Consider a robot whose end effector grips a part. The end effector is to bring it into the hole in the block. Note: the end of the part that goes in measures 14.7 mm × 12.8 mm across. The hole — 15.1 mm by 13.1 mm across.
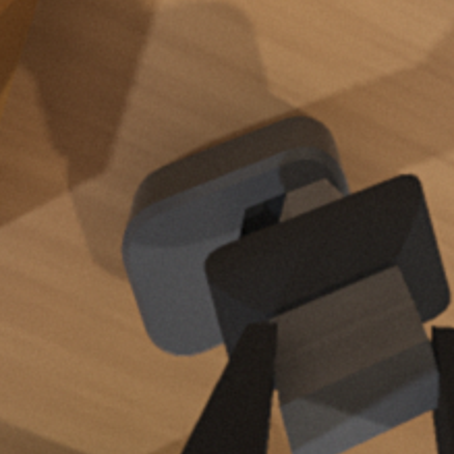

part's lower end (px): (314, 217)
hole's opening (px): (276, 233)
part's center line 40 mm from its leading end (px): (356, 375)
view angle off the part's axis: 28.7°
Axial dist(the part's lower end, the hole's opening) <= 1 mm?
yes
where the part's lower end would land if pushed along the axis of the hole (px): (314, 215)
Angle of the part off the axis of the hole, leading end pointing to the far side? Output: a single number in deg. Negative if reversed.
1.9
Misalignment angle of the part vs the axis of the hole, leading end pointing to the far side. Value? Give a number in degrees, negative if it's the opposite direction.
1.9
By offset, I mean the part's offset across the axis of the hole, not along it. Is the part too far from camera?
No
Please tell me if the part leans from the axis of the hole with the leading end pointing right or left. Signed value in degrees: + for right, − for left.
-3.2
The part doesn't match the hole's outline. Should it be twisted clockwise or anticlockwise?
anticlockwise
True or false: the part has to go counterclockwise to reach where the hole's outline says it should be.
True.
